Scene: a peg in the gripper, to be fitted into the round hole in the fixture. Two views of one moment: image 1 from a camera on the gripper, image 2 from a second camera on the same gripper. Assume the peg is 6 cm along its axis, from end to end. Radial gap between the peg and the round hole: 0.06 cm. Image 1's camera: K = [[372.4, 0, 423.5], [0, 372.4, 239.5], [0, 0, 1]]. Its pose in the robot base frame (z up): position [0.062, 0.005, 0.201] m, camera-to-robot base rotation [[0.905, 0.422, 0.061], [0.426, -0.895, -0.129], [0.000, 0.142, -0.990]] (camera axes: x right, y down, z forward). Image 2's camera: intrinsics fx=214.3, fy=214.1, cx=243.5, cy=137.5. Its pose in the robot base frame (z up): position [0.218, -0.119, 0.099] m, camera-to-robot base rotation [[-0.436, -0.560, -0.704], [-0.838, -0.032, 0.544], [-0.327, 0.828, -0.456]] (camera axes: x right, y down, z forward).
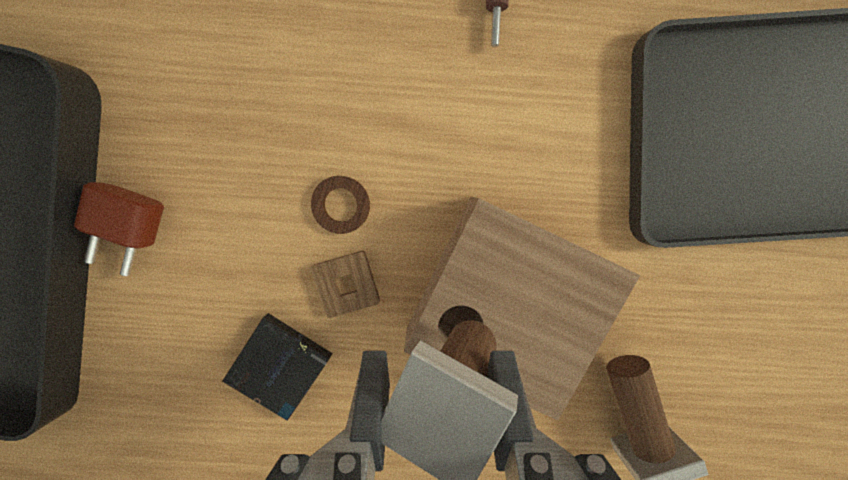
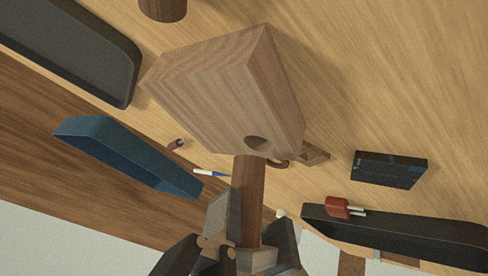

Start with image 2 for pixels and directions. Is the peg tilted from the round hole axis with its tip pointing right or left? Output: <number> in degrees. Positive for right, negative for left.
-14

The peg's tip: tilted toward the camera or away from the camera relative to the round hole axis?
Toward

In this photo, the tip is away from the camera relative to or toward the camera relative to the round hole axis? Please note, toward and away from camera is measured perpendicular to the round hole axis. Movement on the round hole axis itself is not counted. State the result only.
Toward

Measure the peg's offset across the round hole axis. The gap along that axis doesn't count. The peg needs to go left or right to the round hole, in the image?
Right

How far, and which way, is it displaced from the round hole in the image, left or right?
2.3 mm left
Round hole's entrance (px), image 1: (461, 327)
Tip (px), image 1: (472, 343)
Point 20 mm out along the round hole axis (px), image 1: (465, 345)
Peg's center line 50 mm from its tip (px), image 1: (446, 407)
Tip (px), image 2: (249, 158)
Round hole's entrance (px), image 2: (258, 144)
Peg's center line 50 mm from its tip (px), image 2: (241, 243)
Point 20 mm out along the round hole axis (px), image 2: (249, 170)
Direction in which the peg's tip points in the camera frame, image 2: [0.10, -0.94, 0.32]
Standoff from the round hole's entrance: 13.8 mm
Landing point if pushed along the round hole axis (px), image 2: (256, 141)
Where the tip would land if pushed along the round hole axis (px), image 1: (468, 331)

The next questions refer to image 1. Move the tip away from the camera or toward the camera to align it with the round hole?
Toward
